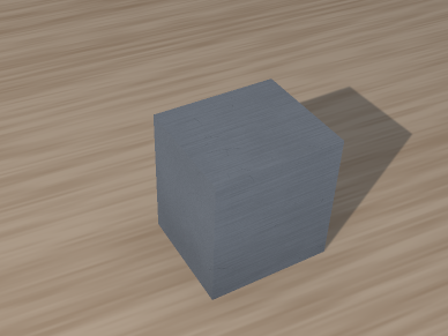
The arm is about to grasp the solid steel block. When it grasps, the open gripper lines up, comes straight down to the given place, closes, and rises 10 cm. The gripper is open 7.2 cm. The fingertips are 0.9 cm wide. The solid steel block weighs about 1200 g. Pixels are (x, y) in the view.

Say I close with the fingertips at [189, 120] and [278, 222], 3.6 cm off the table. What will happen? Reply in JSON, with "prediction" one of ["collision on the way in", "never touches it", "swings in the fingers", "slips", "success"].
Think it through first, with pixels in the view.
Way in: clear.
The fingers overlap it by 2.4 cm from their tips.
Width at the pads: 4.8 cm
Once gripped, the pads press on it head-on.
Weight: about 1200 g
Center of mass: [242, 186], 0.3 cm horizontally from the middle of where it's gripped
The pads can hold that.
Answer: {"prediction": "success"}
